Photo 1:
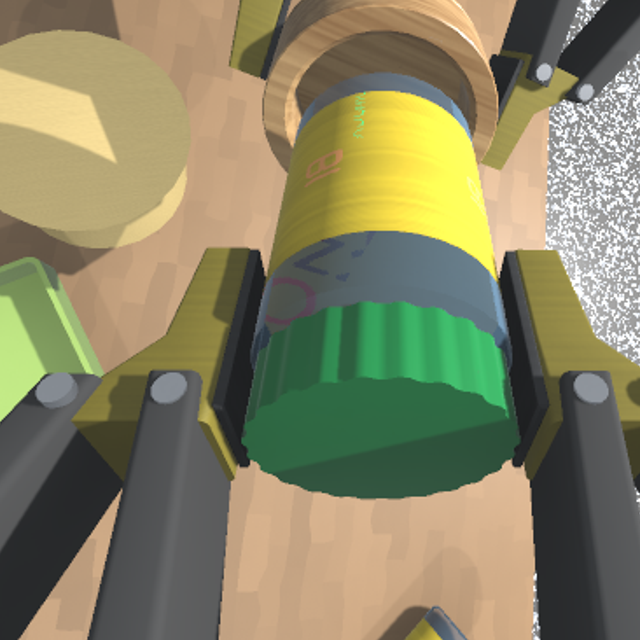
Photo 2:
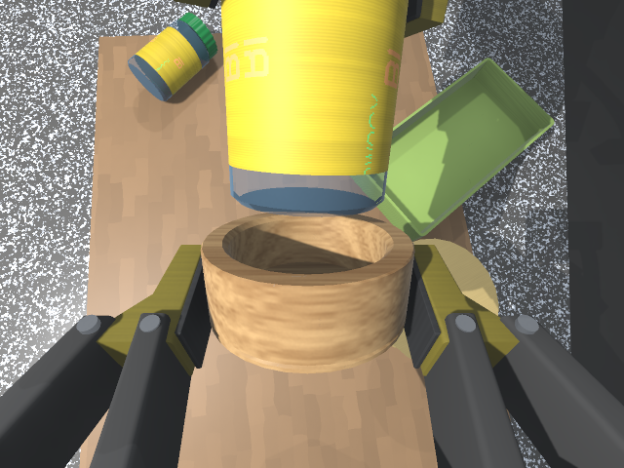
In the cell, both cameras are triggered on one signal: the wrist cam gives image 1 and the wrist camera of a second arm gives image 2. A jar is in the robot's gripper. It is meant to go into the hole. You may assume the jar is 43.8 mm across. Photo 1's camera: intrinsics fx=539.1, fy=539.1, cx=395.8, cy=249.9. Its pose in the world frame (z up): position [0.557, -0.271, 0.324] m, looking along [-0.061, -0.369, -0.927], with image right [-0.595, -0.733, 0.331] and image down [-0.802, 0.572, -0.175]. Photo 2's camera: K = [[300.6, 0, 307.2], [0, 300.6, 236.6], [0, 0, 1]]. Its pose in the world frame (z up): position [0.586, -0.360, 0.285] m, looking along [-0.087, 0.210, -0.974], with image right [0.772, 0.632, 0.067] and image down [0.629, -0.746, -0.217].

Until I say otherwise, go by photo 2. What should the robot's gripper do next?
Swing the jar's back end 2° left, pivoting on its leading end. Then push it straight in.
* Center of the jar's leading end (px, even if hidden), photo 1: [383, 149]
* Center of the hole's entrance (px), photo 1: [381, 125]
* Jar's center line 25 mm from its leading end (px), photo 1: [383, 216]
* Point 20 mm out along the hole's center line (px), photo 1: [384, 170]
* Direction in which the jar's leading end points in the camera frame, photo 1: [-0.01, -0.72, 0.70]
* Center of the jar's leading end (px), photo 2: [307, 199]
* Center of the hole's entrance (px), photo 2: [307, 235]
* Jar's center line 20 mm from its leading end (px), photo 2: [310, 126]
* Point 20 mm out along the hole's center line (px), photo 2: [307, 169]
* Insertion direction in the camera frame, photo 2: [0.00, 0.94, 0.35]
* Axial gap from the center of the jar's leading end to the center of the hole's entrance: 1.16 cm
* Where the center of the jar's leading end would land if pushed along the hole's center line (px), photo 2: [307, 236]
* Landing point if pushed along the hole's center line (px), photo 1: [382, 124]
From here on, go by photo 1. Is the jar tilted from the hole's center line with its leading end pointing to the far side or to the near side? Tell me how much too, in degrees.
0°
